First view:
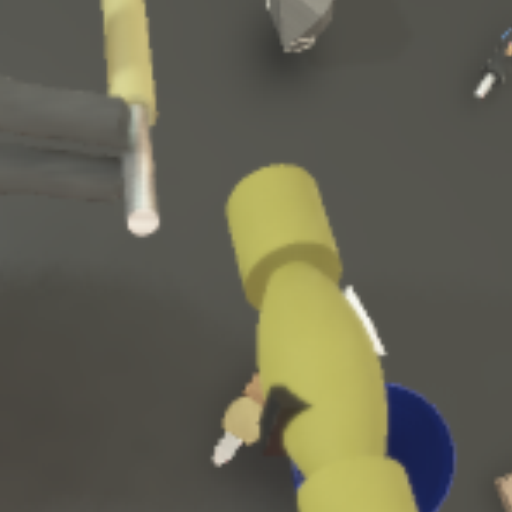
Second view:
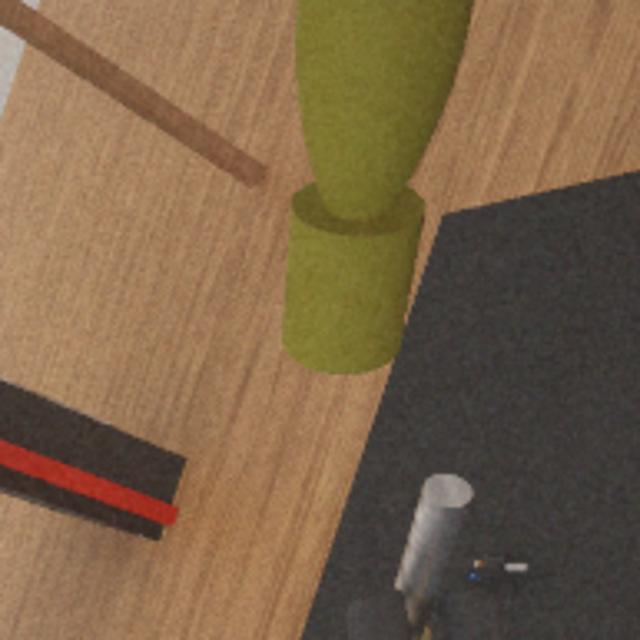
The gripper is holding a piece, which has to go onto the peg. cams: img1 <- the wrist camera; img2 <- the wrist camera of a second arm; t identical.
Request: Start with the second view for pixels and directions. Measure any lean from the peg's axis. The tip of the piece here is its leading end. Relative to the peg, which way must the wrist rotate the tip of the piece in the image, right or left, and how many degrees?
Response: Left, 2 degrees
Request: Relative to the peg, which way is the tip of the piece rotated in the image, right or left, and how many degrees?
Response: Right, 2 degrees
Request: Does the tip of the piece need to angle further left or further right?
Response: Further left
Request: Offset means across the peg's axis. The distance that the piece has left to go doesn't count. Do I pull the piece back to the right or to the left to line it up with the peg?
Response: right
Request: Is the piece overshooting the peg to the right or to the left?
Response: left
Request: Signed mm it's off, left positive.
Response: 15.8 mm
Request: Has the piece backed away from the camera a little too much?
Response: Yes
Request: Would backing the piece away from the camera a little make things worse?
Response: Yes
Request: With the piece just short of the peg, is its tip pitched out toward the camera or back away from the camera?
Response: Out toward the camera
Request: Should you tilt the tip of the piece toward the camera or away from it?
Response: away
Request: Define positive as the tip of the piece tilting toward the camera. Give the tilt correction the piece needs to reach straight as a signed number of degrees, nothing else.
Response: -2
